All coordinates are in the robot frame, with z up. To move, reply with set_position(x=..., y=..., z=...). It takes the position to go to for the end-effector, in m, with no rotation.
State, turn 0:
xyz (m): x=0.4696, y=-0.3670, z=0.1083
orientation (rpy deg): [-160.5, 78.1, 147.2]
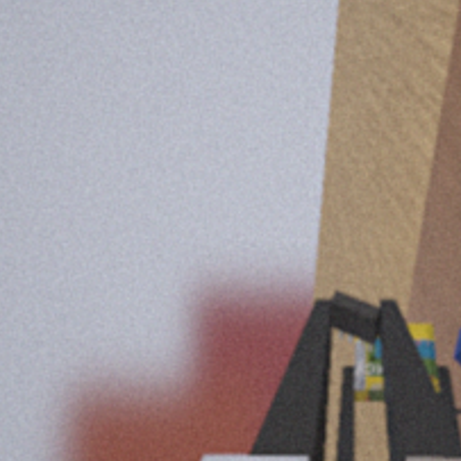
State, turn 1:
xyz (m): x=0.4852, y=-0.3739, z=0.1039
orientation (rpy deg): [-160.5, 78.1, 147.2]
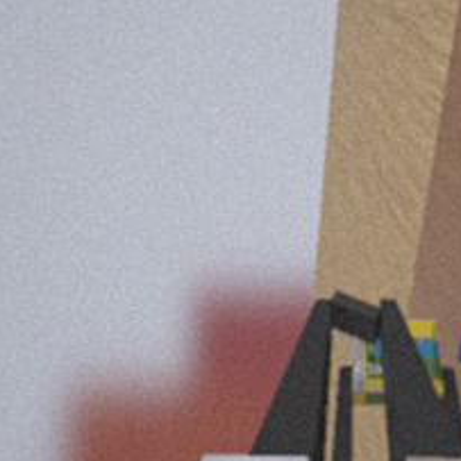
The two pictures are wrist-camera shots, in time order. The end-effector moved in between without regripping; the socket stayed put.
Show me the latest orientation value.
[-160.5, 78.1, 147.2]

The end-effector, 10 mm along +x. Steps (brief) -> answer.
Now at x=0.4852, y=-0.3739, z=0.1039
Move by x=0.0100, y=0.0000, z=0.0000
x: 0.4852 + 0.0100 = 0.4952
y: -0.3739 + 0.0000 = -0.3739
z: 0.1039 + 0.0000 = 0.1039
Answer: set_position(x=0.4952, y=-0.3739, z=0.1039)
